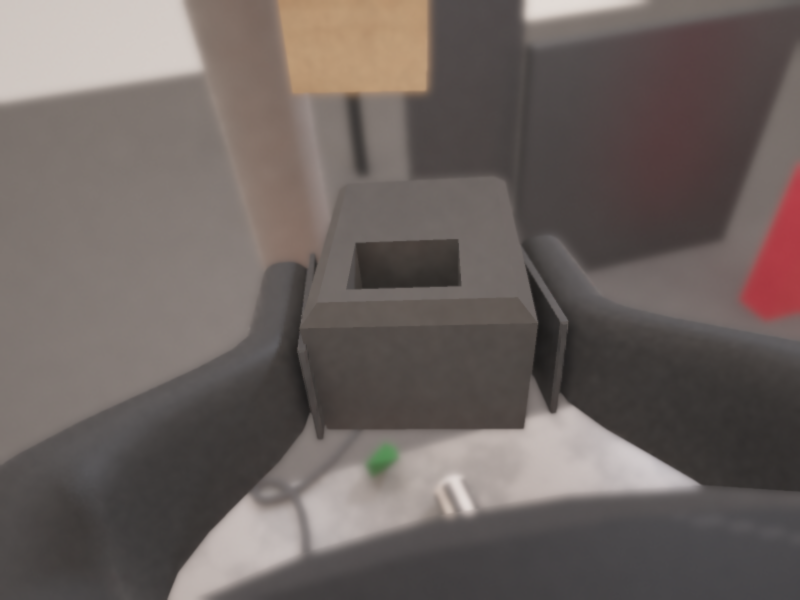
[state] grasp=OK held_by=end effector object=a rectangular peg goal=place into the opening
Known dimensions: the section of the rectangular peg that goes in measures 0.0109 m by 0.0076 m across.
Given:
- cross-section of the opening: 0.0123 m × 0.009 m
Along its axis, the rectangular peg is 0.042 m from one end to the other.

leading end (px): [363, 77]
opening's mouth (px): [404, 263]
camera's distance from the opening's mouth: 6.0 cm
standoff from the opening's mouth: 20.9 mm
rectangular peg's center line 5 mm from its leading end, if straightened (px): [356, 13]
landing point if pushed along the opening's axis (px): [385, 271]
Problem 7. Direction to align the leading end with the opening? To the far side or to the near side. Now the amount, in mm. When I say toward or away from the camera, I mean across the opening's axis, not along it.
1.3 mm to the far side
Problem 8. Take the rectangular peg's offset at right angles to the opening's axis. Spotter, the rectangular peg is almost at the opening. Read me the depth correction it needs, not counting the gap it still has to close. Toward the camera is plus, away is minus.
-1.3 mm
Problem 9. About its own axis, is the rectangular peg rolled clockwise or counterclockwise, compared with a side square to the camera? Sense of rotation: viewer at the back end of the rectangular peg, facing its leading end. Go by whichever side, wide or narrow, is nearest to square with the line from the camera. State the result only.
clockwise
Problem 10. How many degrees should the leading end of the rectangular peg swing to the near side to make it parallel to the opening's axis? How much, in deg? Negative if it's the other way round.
0
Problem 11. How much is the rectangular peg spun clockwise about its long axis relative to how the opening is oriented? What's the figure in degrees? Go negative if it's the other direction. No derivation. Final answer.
0
